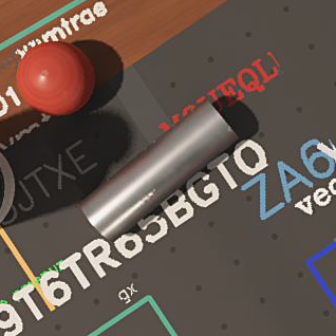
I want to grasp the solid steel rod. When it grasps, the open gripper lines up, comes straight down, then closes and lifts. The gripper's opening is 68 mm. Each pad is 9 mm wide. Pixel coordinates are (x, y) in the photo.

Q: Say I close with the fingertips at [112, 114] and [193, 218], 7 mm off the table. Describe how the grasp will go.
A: It's held firmly, and lifts cleanly.
